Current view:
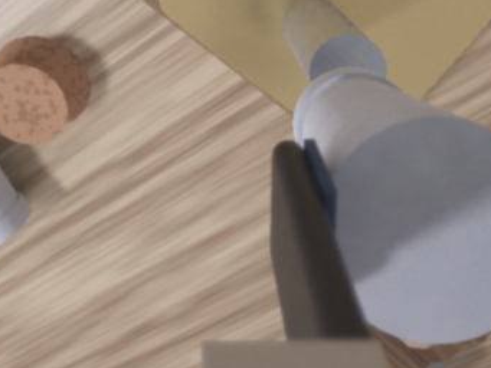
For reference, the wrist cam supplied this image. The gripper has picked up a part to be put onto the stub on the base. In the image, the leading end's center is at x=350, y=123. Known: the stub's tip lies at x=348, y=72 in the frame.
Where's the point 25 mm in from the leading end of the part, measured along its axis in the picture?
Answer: x=371, y=149

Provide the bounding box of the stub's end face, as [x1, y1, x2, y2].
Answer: [309, 34, 387, 109]

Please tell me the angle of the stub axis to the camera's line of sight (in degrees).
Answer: 20

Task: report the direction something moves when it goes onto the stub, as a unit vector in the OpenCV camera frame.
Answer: [0.00, -0.18, 0.98]

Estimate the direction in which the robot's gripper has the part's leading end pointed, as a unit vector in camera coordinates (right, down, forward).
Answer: [0.04, -0.05, 1.00]

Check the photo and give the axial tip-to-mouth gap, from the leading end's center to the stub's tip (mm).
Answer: 25.1

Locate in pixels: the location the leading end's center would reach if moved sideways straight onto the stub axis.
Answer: x=369, y=100

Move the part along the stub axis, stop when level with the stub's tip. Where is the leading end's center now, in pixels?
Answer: x=331, y=92

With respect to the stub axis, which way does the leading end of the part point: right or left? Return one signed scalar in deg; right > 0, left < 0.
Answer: 3

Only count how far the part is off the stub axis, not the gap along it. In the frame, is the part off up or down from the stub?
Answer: down

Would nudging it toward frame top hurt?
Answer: No

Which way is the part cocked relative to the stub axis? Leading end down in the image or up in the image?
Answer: Down

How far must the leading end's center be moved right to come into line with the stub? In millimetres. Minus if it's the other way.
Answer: 4.4

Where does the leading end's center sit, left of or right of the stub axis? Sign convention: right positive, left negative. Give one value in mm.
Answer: -4.4
